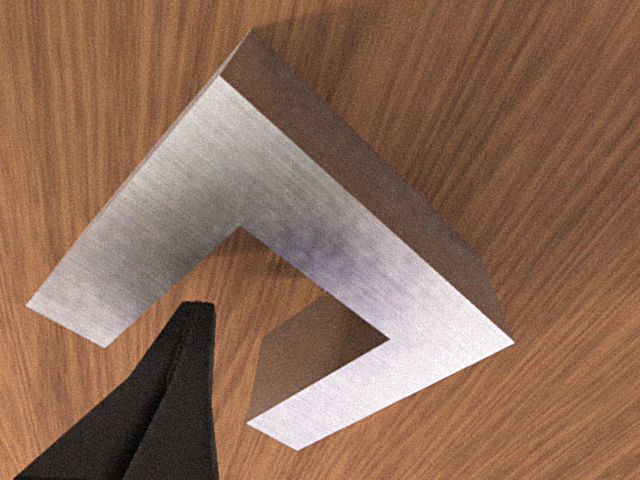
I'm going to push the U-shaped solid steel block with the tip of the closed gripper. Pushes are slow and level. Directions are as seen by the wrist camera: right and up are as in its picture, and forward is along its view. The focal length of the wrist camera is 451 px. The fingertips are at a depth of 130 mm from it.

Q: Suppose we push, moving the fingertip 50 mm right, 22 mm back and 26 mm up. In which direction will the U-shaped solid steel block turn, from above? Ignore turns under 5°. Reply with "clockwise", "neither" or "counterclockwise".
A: neither
